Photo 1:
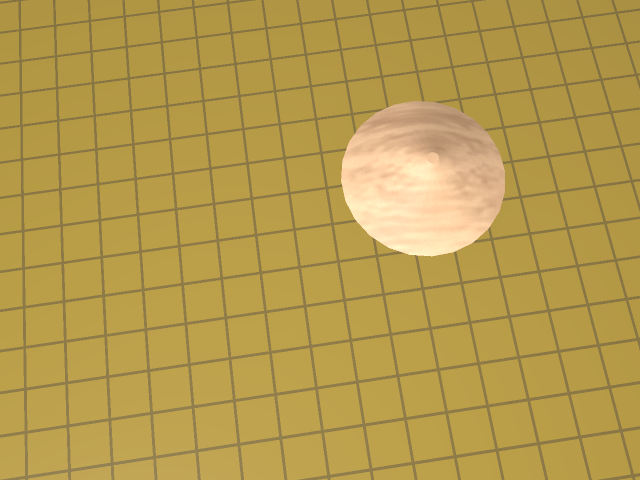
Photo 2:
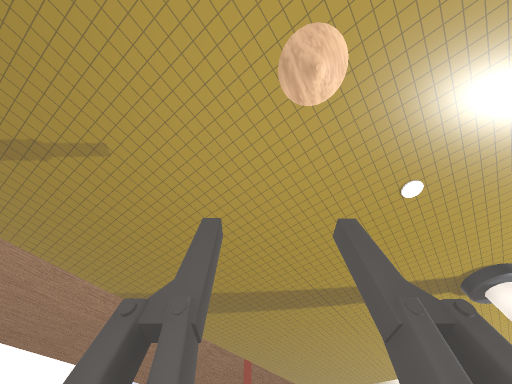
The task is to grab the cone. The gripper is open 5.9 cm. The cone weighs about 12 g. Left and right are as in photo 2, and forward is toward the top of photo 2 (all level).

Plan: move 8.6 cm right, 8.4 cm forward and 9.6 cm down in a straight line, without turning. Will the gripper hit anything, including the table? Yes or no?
No
